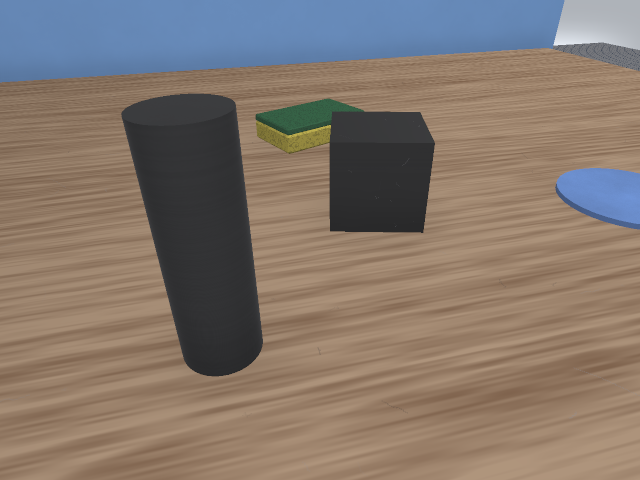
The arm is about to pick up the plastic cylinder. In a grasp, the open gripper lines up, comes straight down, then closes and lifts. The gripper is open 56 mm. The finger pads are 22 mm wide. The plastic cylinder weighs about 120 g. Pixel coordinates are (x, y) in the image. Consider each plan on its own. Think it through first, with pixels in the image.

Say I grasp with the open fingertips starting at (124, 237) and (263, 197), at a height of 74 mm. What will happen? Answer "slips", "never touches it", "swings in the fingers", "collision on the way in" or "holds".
Way in: clear.
The fingers overlap it by 41 mm from their tips.
Width at the pads: 38 mm
Once gripped, the pads press on it head-on.
Weight: about 120 g
Center of mass: (205, 246), 3 mm horizontally from the middle of where it's gripped
The pads can hold that.
Answer: holds

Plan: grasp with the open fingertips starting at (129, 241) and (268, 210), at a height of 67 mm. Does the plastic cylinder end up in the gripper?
Way in: clear.
The fingers overlap it by 48 mm from their tips.
Width at the pads: 38 mm
Once gripped, the pads press on it head-on.
Weight: about 120 g
Center of mass: (205, 246), 0 mm horizontally from the middle of where it's gripped
The pads can hold that.
Answer: Yes

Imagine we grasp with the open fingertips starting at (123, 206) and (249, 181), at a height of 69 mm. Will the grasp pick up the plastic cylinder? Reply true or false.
Way in: clear.
The fingers overlap it by 45 mm from their tips.
They meet a corner or a slope.
That's too steep for friction to hold.
Answer: false

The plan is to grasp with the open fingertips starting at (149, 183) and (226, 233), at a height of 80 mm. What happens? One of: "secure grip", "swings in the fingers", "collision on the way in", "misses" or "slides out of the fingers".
Way in: clear.
The fingers overlap it by 34 mm from their tips.
Width at the pads: 38 mm
Once gripped, the pads press on it head-on.
Weight: about 120 g
Center of mass: (205, 246), 8 mm horizontally from the middle of where it's gripped
The pads can hold that.
Answer: secure grip

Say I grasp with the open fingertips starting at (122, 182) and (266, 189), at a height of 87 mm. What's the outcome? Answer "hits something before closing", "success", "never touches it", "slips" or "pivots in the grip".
Way in: clear.
The fingers overlap it by 28 mm from their tips.
Width at the pads: 37 mm
Once gripped, the pads press on it head-on.
Weight: about 120 g
Center of mass: (205, 246), 4 mm horizontally from the middle of where it's gripped
The pads can hold that.
Answer: success
